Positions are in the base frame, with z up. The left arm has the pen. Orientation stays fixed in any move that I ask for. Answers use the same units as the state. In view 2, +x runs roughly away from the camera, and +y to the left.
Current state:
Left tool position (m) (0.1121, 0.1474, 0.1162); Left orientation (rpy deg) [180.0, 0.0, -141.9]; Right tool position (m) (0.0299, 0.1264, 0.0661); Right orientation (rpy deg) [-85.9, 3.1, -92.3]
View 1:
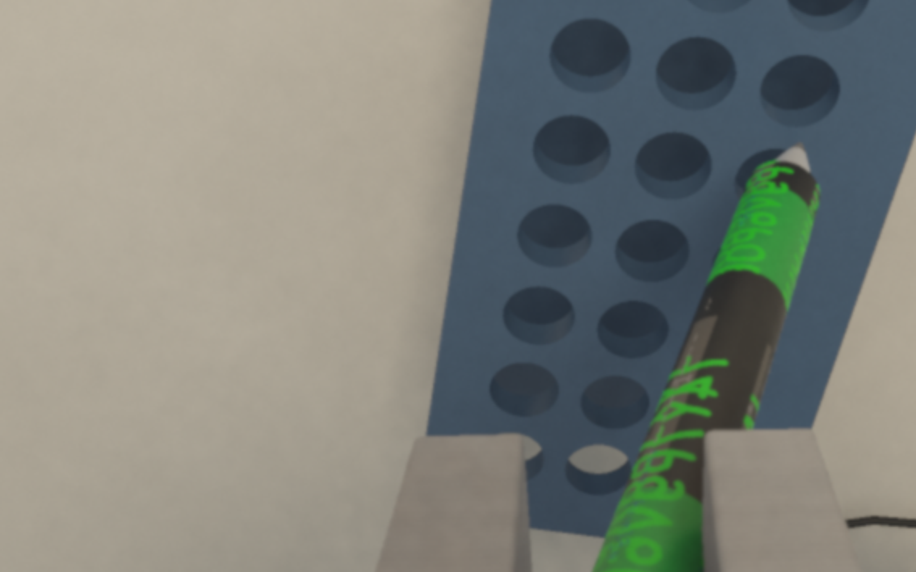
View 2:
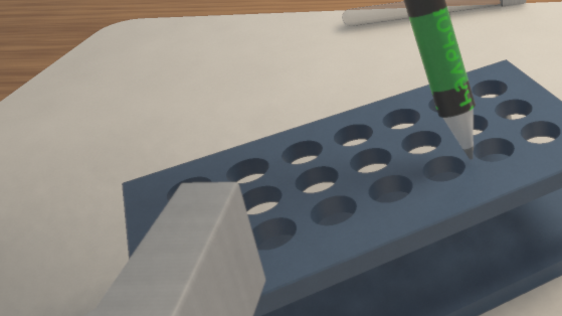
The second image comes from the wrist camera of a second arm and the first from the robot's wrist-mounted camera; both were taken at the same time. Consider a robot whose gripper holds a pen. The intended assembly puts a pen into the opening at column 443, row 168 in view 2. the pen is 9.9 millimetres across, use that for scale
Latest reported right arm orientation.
[-85.9, 3.1, -92.3]
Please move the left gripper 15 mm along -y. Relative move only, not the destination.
(0.0000, -0.0150, 0.0000)
